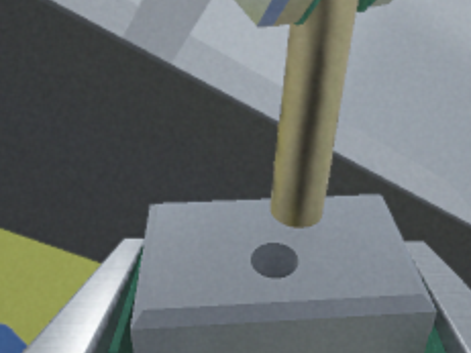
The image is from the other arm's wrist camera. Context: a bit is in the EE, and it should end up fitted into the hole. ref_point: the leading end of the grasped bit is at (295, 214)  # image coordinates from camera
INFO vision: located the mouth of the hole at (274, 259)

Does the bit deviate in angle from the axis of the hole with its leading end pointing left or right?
Left
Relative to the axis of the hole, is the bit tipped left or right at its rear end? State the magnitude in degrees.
Right, 3°
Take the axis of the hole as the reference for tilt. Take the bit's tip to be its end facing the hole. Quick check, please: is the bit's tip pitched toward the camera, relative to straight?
Yes
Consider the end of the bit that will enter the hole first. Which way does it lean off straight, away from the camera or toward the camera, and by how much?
Toward the camera, 2°
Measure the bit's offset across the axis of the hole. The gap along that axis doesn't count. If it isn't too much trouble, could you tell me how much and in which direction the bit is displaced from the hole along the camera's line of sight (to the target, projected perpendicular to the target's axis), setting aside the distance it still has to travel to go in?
3.4 mm toward the camera
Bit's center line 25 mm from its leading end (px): (321, 21)
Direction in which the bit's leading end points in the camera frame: [-0.07, 0.89, 0.44]
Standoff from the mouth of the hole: 11.4 mm
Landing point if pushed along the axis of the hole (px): (291, 279)
